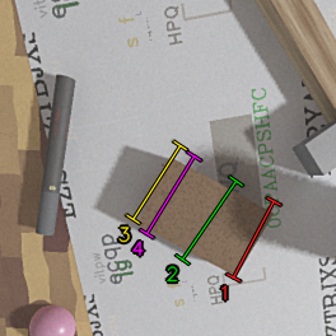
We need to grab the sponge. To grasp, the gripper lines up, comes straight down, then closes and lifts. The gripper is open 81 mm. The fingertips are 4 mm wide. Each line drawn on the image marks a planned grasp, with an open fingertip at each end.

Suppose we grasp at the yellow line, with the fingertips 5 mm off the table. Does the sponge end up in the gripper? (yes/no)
no
